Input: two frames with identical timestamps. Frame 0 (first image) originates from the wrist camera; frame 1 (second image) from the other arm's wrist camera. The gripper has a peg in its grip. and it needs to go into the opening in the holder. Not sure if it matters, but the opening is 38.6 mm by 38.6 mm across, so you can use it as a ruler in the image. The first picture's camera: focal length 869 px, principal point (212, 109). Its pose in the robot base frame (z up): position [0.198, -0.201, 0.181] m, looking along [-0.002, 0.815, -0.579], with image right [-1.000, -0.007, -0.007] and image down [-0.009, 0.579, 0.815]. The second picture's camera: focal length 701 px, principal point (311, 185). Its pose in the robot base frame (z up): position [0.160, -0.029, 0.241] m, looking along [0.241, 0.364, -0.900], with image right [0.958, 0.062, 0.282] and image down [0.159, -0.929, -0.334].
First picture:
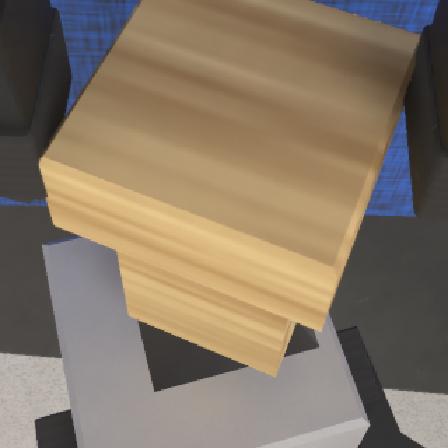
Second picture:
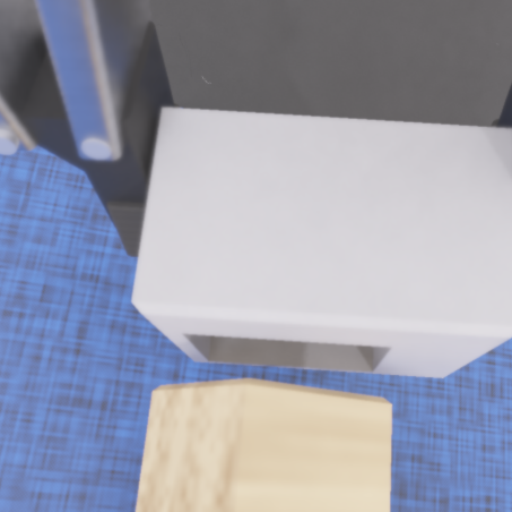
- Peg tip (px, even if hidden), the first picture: (230, 280)
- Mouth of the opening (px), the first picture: (215, 291)
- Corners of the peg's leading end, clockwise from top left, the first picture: (194, 199), (320, 246), (271, 371), (136, 315)
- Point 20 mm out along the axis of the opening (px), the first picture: (216, 253)
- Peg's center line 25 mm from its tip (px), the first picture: (233, 229)
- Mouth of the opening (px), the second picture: (288, 355)
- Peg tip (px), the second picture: (270, 391)
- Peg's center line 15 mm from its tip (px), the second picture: (263, 471)
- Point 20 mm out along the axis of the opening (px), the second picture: (281, 458)
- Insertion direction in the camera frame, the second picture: [0.06, -0.93, 0.36]
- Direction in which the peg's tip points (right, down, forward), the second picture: [0.06, -0.93, 0.36]
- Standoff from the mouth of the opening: 7.6 mm
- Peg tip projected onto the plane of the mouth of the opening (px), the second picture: (273, 353)
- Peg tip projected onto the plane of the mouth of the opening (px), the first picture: (230, 293)
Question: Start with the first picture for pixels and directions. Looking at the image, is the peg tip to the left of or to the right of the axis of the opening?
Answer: Right
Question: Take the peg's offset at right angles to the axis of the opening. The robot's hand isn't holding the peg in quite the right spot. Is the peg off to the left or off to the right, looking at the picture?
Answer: It's off to the right.
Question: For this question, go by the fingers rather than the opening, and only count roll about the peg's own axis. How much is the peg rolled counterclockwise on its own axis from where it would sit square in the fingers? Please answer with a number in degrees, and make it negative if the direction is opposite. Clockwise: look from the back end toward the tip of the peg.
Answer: -19.9
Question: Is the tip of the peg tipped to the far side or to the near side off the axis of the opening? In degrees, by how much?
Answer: 0.0 degrees
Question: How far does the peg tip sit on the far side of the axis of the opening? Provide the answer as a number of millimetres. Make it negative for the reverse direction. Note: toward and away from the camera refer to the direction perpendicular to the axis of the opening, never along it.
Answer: -0.4
